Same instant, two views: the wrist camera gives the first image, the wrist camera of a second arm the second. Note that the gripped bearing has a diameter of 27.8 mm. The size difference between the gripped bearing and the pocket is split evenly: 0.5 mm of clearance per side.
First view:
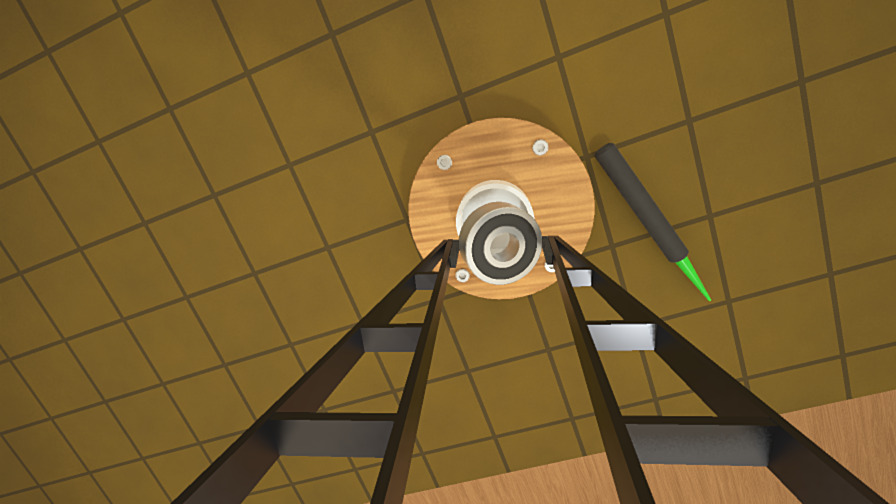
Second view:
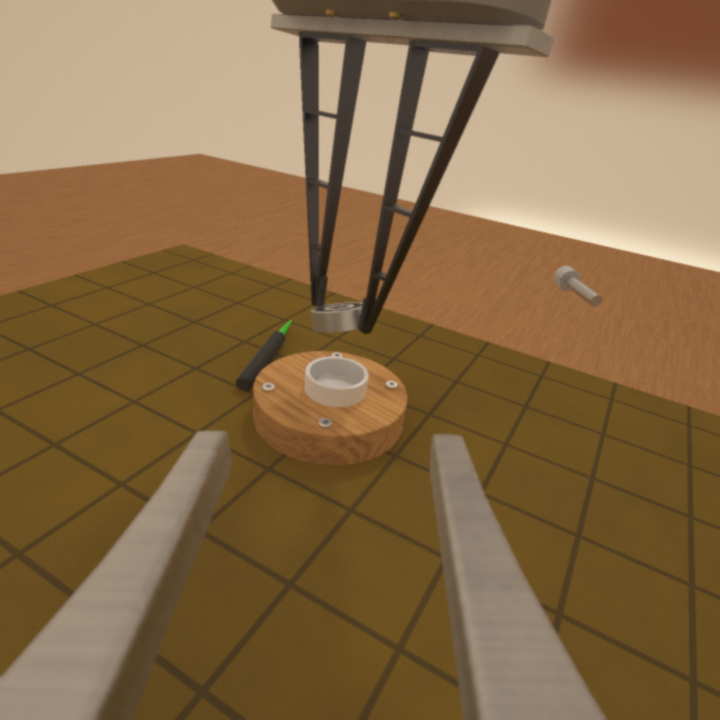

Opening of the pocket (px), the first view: (494, 222)
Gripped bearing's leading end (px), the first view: (495, 239)
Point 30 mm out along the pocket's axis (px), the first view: (494, 242)
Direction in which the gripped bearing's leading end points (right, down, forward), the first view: [-0.23, -0.31, 0.92]
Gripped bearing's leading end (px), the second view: (341, 326)
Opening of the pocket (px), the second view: (337, 372)
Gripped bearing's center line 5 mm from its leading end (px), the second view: (340, 316)
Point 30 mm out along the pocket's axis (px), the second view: (342, 320)
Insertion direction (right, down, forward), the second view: [-0.11, 0.87, 0.49]
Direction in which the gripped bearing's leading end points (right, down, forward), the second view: [0.10, 0.96, 0.25]
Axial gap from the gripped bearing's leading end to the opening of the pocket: 26.5 mm
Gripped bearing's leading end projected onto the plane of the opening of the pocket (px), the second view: (336, 371)
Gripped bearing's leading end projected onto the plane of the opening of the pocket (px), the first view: (495, 222)
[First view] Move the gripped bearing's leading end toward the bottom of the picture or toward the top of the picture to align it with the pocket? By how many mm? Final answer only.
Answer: 0.1 mm down
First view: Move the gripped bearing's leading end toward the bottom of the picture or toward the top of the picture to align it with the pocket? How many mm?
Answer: 0.1 mm down
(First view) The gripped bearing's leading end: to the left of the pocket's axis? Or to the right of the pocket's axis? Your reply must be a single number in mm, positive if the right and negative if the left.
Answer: +0.4
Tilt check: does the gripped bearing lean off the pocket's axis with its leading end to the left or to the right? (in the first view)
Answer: Left
